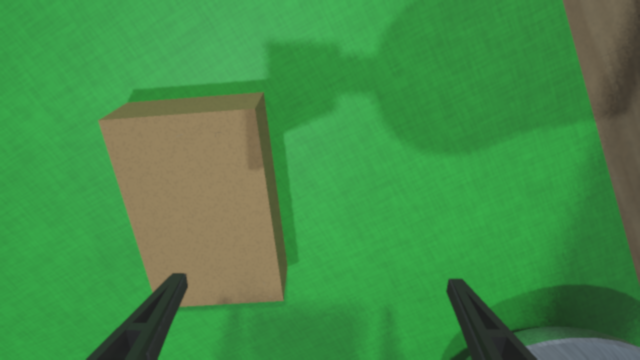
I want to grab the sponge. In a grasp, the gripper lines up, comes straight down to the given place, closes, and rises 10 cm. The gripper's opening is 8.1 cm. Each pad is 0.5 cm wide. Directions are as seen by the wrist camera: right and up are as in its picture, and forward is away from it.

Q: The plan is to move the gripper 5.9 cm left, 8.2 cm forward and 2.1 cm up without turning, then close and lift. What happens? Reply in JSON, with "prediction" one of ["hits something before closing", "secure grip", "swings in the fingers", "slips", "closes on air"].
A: {"prediction": "secure grip"}
